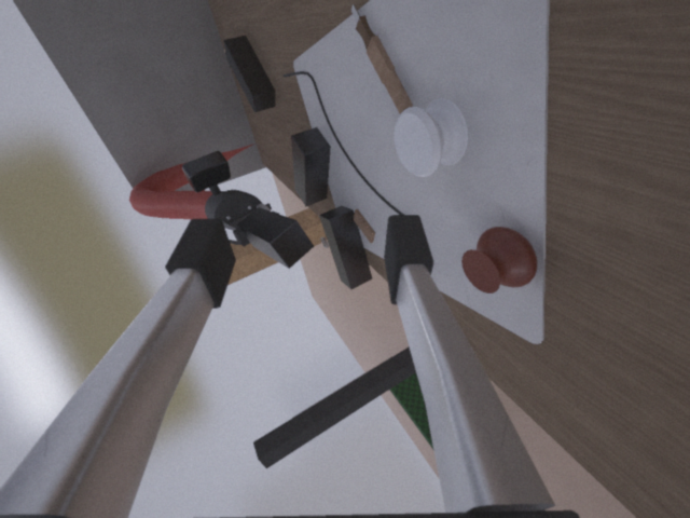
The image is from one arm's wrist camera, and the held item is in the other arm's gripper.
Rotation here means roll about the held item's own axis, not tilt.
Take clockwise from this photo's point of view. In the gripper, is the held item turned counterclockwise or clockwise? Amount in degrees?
Counterclockwise, 12.2 deg

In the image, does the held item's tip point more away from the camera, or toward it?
Toward

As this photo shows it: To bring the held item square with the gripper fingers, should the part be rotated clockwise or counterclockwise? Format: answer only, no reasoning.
Clockwise

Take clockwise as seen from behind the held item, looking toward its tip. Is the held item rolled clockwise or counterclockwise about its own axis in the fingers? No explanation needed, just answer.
Clockwise

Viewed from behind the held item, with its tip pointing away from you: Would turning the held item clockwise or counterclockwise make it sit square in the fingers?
Counterclockwise
